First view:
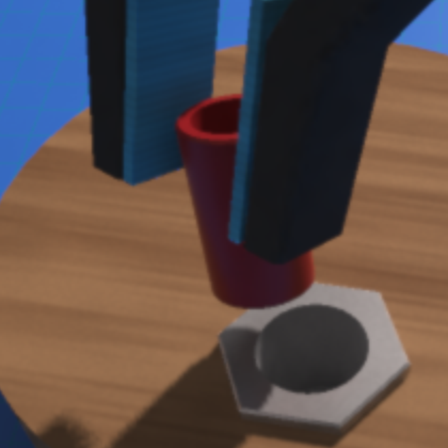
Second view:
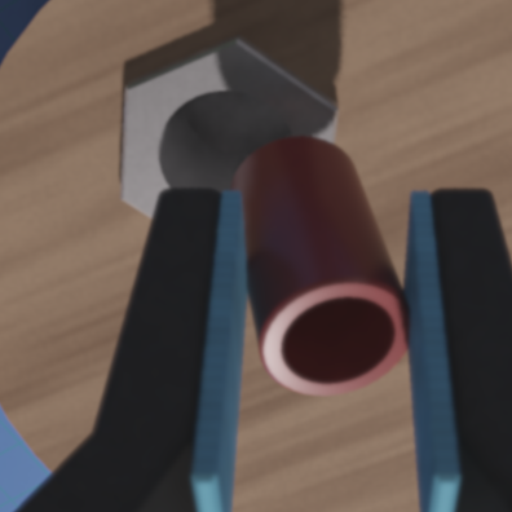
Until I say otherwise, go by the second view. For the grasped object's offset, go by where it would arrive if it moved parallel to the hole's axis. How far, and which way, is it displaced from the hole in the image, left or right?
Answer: 8.0 mm right
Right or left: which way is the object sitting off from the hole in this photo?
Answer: right
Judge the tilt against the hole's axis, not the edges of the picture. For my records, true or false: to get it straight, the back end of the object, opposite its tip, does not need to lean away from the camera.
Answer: True
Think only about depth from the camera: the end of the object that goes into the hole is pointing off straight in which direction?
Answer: Toward the camera
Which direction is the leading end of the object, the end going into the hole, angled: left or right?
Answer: left
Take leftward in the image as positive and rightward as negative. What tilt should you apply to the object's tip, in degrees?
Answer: -13°
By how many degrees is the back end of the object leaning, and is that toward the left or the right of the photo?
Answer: 13°, toward the right.
